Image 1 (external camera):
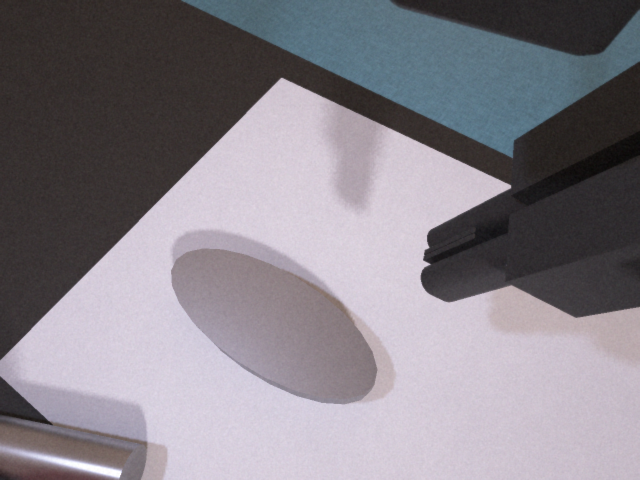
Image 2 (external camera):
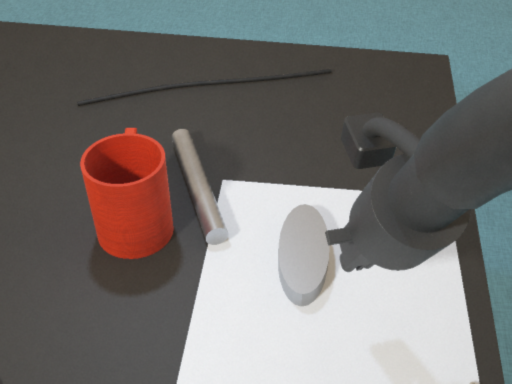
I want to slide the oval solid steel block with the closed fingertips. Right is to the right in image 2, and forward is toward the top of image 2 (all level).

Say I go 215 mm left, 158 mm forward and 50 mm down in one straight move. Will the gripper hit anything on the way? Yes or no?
Yes
